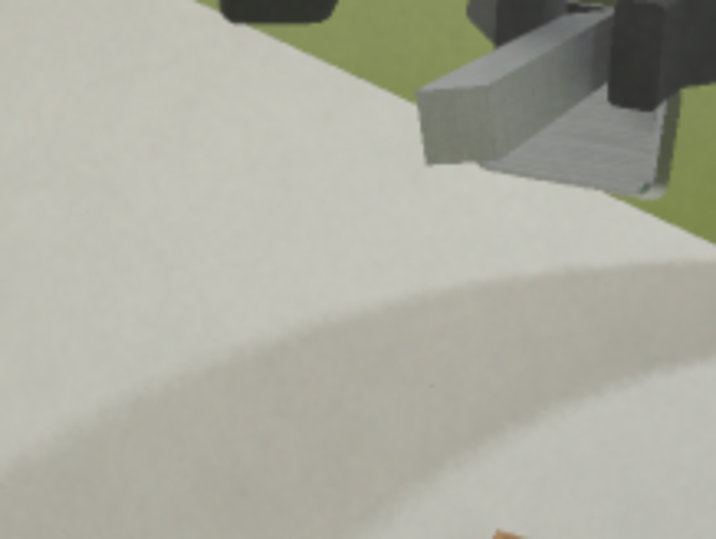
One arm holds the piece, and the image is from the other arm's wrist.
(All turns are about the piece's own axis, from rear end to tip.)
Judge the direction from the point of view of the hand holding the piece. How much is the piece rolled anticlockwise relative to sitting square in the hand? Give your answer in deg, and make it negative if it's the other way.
-14

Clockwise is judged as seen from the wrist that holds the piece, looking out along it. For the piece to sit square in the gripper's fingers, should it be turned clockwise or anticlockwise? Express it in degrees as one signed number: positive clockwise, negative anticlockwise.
-14
